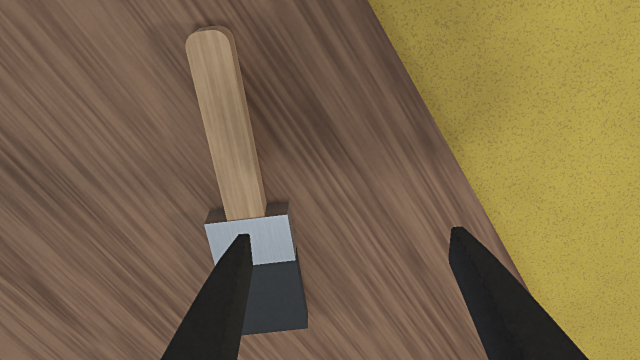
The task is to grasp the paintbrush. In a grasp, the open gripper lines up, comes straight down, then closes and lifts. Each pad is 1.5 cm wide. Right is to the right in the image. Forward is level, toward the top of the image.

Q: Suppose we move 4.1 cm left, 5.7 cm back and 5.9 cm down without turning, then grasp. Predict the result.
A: It's held firmly, and lifts cleanly.

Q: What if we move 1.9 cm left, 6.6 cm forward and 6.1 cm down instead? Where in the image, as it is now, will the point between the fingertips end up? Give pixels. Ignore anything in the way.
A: (298, 26)

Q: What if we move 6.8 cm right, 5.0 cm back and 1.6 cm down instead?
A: (503, 321)
